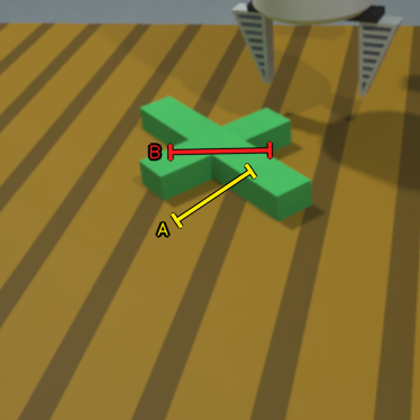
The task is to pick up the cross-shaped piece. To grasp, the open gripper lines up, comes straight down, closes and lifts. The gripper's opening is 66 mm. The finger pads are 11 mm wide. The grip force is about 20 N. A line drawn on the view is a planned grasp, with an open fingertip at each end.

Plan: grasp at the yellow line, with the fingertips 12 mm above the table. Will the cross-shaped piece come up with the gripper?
No.
